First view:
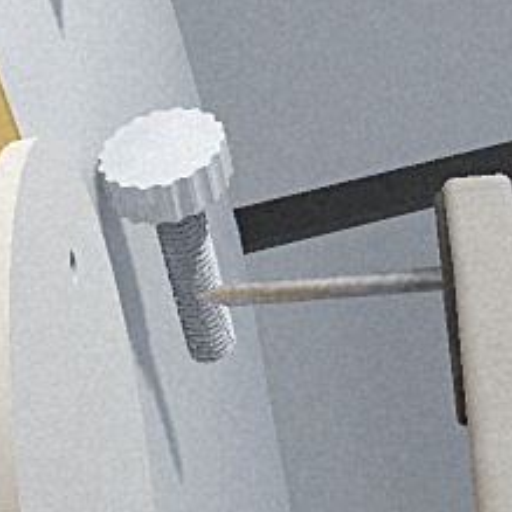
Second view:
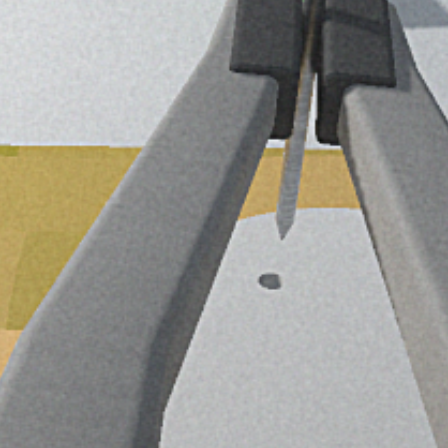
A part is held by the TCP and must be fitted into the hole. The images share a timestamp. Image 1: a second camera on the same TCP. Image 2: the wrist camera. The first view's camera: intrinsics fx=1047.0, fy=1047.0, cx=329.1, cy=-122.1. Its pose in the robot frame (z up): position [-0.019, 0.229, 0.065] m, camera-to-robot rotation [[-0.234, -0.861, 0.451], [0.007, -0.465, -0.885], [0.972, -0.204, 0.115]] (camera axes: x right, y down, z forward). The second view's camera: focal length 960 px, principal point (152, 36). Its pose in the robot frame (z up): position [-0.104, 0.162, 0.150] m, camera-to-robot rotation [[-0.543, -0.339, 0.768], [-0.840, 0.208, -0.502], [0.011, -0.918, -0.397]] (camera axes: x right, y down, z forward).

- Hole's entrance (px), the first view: (73, 267)
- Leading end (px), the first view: (195, 297)
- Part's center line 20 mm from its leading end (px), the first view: (331, 286)
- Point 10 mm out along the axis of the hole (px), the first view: (138, 251)
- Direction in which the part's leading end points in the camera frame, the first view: [-0.99, 0.10, 0.06]
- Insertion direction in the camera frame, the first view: [-0.97, 0.20, -0.11]
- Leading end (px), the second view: (282, 239)
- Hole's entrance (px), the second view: (271, 281)
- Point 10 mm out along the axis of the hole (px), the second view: (274, 238)
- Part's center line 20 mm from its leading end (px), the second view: (293, 154)
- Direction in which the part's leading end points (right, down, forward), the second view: [-0.02, 0.82, 0.57]
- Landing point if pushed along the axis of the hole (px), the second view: (275, 321)
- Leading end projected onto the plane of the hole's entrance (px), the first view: (72, 328)
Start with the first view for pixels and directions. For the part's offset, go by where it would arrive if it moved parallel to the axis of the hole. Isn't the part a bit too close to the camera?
Yes
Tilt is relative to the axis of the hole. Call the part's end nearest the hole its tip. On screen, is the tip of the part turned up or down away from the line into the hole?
up
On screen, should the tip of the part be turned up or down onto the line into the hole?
down
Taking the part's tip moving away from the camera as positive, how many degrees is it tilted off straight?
7°
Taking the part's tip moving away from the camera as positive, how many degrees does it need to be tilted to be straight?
-7°
